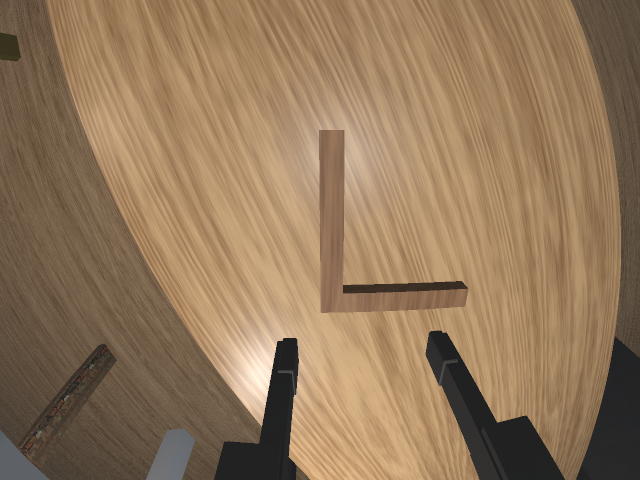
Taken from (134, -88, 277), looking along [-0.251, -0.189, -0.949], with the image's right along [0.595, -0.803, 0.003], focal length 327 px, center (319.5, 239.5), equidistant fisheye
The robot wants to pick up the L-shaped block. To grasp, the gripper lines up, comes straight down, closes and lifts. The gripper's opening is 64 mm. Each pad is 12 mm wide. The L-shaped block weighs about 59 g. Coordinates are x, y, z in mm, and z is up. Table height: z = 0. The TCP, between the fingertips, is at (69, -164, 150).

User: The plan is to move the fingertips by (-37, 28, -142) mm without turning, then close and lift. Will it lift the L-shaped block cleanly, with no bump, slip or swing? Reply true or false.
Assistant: false

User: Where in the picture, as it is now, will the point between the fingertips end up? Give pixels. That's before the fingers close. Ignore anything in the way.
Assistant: (293, 263)

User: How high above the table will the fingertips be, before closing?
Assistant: 8 mm

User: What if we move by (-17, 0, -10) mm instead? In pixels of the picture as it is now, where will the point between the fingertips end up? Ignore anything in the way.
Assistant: (340, 357)

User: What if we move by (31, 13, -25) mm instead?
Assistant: (377, 266)

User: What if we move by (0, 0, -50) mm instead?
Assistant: (354, 299)

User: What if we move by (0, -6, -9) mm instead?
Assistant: (371, 342)

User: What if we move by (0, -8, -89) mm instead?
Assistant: (357, 279)

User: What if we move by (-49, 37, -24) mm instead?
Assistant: (255, 346)

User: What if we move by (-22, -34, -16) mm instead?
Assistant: (380, 380)

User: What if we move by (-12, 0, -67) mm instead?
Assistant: (340, 300)
